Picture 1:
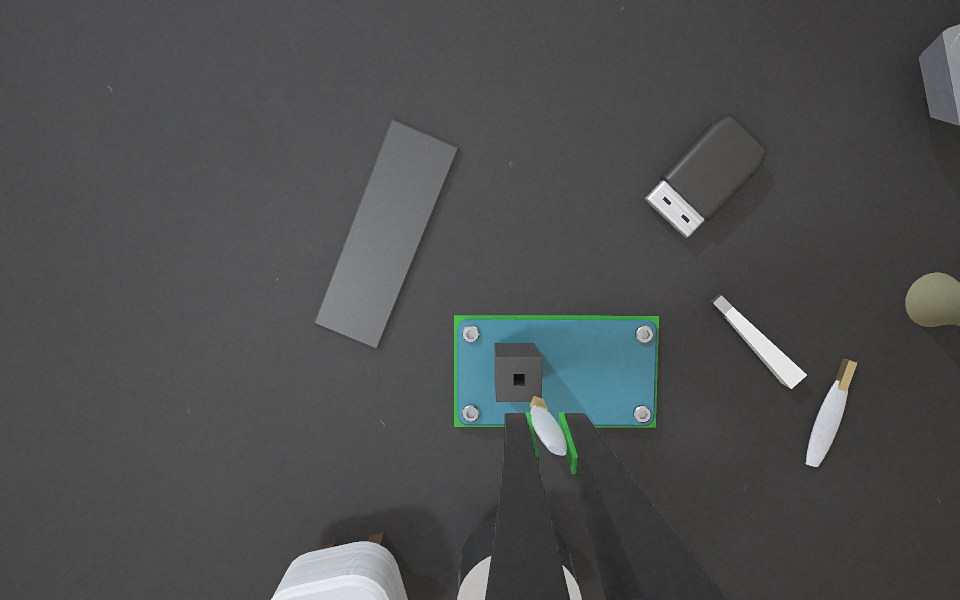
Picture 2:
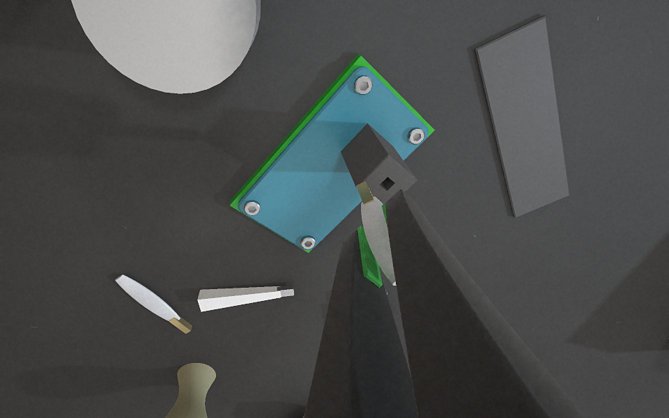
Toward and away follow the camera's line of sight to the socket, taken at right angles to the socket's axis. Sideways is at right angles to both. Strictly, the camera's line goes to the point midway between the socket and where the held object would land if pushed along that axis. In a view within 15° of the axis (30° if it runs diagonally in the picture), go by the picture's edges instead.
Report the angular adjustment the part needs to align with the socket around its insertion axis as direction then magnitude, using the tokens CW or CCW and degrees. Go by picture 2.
CCW 21.5

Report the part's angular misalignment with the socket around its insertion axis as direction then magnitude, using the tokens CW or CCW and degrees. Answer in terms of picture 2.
CW 21.5

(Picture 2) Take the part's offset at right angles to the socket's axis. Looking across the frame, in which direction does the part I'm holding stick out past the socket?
To the left.

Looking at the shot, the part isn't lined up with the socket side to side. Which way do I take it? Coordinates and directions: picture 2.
Right

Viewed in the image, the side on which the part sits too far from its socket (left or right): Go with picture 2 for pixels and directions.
Left

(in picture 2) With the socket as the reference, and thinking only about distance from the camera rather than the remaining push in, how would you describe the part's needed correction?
Further from the camera

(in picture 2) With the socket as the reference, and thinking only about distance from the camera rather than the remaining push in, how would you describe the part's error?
Closer to the camera than the target

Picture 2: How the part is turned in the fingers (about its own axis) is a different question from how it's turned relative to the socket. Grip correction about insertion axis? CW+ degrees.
-21.5°

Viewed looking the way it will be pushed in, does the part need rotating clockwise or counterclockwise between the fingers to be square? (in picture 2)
counterclockwise
